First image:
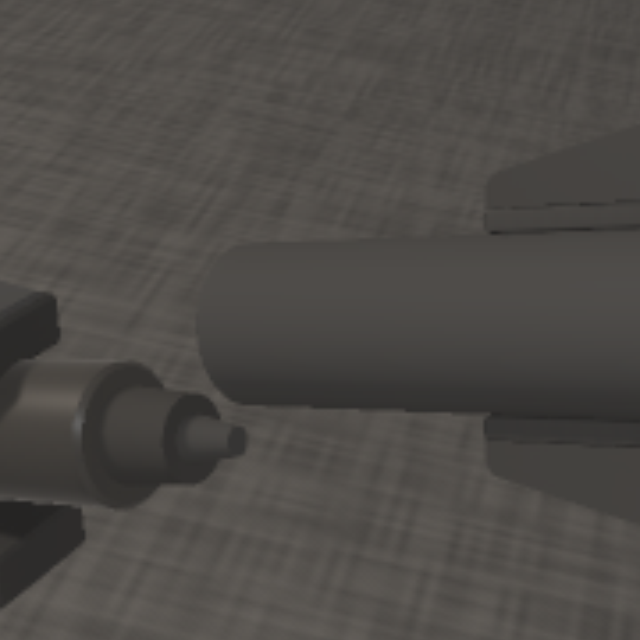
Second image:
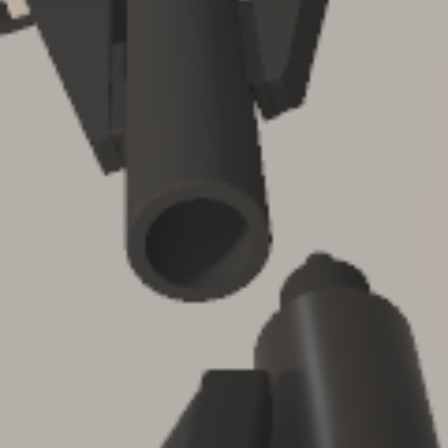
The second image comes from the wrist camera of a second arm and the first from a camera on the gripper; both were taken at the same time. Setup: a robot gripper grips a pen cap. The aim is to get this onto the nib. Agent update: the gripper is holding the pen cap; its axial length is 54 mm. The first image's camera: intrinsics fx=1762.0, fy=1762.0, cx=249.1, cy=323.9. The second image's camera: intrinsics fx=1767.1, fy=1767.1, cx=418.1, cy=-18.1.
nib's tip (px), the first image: [237, 441]
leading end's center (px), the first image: [247, 324]
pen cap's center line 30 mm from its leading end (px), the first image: [541, 324]
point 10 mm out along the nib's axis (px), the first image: [323, 445]
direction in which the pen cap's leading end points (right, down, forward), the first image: [-0.77, 0.00, 0.64]
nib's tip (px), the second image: [319, 264]
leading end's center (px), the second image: [199, 243]
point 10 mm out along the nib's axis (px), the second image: [310, 208]
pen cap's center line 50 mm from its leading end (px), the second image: [185, 18]
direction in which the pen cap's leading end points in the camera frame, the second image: [0.15, 0.43, -0.89]
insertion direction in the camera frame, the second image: [0.15, 0.43, -0.89]
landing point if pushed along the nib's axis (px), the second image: [200, 269]
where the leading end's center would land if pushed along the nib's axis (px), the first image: [209, 324]
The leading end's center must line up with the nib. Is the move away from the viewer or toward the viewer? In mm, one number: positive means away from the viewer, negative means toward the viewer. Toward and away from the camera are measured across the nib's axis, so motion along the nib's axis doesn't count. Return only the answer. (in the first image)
4.4
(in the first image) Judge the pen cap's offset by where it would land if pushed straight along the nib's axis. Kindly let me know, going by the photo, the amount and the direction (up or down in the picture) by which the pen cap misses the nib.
Up, 10.6 mm
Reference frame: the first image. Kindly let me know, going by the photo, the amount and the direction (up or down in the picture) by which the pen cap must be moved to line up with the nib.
Down, 10.6 mm
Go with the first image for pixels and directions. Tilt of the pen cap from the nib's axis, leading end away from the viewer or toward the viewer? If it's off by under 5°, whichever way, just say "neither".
neither
